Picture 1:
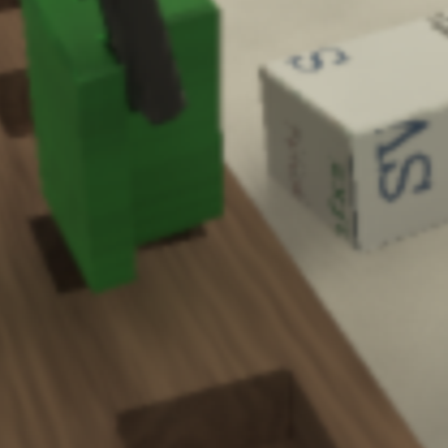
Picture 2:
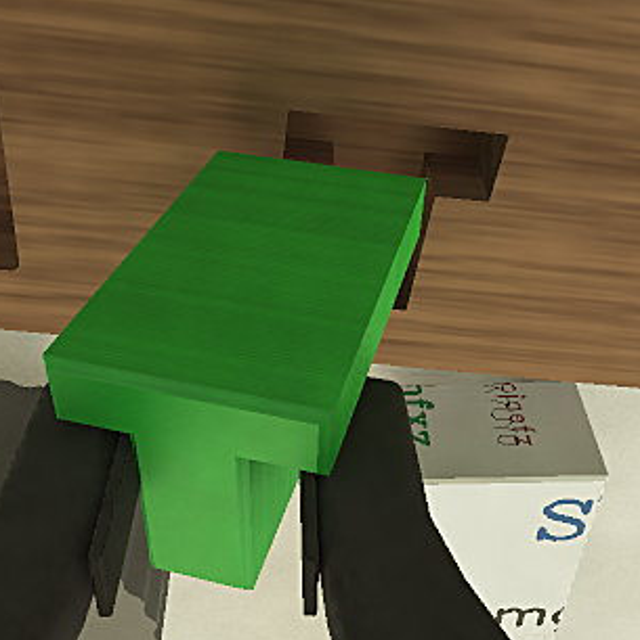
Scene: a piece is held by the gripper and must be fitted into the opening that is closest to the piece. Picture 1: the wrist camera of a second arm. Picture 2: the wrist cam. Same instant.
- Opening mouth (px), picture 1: (121, 236)
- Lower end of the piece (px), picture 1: (140, 221)
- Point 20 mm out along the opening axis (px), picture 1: (105, 111)
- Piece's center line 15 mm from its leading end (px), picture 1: (135, 142)
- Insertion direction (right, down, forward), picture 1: [0.06, 0.93, 0.36]
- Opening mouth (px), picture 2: (379, 222)
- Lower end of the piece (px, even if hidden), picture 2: (318, 255)
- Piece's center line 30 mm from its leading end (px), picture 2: (225, 430)
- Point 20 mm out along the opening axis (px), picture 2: (393, 330)
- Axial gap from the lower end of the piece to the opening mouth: 5 mm
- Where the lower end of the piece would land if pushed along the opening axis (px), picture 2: (317, 229)
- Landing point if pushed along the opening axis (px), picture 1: (144, 255)

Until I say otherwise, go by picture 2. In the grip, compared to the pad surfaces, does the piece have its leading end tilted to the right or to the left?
Right

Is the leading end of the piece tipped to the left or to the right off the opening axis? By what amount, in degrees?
Right, 16°

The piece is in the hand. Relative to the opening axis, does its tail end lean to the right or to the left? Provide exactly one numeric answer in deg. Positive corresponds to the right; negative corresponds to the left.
-16

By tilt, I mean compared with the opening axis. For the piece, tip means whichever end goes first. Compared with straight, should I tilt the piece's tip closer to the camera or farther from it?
Closer to the camera.

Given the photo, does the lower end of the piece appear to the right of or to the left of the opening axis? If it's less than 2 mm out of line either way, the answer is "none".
Left

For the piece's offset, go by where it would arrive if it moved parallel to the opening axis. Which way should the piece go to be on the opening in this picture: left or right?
right

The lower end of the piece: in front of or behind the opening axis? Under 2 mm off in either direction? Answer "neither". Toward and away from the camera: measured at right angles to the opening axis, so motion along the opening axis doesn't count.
neither

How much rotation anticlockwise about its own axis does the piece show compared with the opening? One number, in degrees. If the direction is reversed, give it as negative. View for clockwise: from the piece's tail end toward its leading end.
6

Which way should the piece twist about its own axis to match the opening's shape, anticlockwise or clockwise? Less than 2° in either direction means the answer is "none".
Clockwise

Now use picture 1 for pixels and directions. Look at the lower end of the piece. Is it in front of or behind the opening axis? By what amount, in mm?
In front, 6 mm
